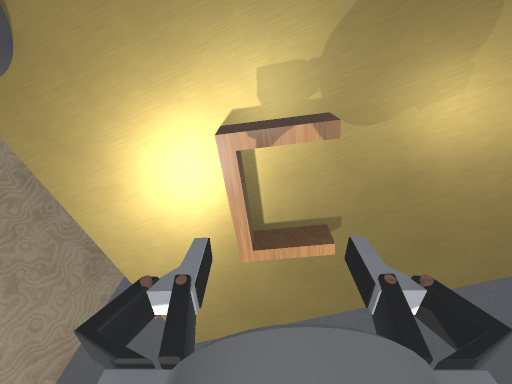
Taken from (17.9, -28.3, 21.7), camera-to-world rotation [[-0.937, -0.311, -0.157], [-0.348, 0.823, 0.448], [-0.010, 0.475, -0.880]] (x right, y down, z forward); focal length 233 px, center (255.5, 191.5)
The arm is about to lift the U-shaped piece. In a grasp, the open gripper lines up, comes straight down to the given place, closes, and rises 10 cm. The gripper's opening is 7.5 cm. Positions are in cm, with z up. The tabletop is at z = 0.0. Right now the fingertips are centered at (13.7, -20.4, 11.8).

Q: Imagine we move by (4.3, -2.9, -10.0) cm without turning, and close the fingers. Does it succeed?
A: No

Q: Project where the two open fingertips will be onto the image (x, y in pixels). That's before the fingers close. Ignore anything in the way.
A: (192, 129) and (280, 127)
